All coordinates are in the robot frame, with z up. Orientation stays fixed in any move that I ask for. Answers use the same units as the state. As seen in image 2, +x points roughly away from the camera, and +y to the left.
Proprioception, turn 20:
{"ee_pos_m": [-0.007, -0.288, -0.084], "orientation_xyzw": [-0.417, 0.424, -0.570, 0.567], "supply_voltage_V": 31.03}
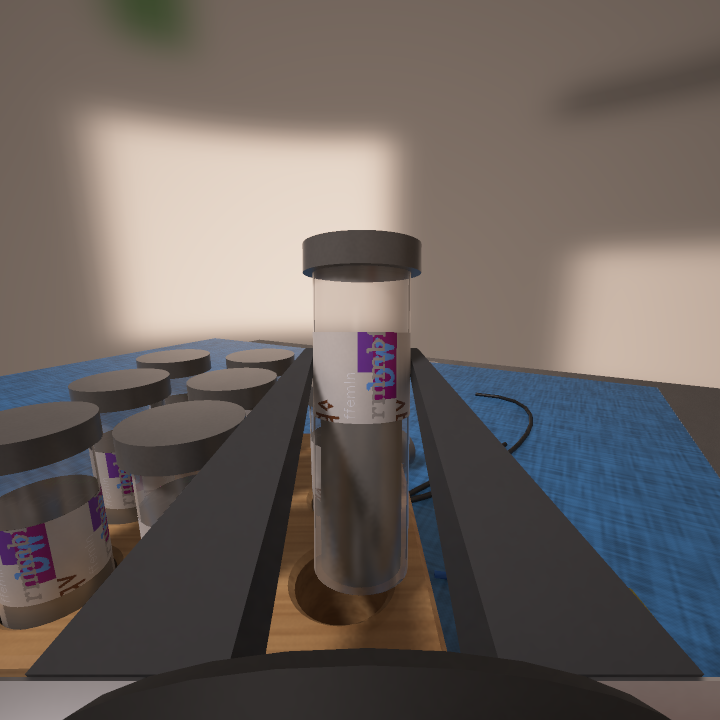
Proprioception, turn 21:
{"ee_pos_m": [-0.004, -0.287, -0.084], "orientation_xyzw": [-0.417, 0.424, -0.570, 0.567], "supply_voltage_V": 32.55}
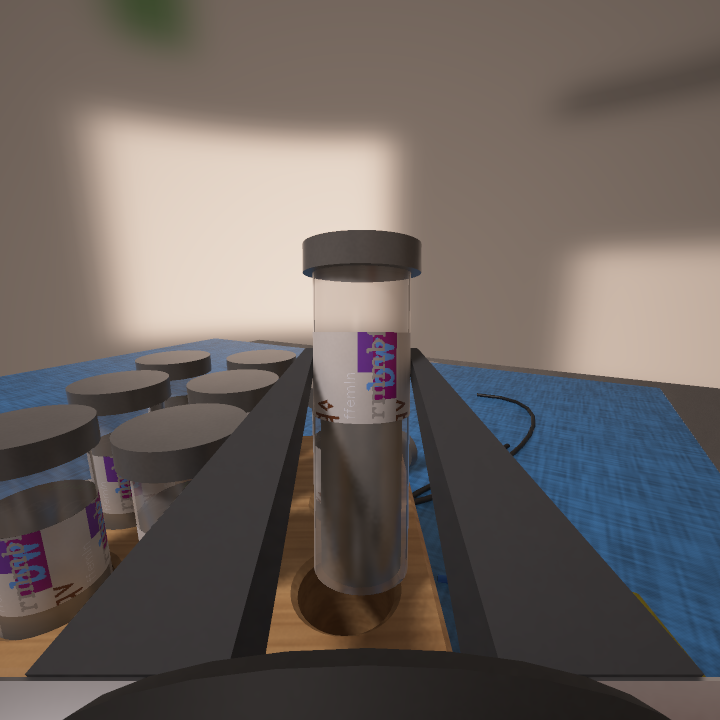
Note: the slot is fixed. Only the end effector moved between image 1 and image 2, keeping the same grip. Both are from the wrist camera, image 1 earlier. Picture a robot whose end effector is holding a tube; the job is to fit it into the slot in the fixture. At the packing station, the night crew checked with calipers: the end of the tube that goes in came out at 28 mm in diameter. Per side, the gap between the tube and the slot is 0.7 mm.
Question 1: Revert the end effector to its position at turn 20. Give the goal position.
[-0.007, -0.288, -0.084]
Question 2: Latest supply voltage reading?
32.55 V
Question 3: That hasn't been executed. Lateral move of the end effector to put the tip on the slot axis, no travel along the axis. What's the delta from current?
[-0.001, 0.004, 0.000]
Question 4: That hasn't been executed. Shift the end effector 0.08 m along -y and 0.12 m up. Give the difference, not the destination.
[0.000, -0.080, 0.120]
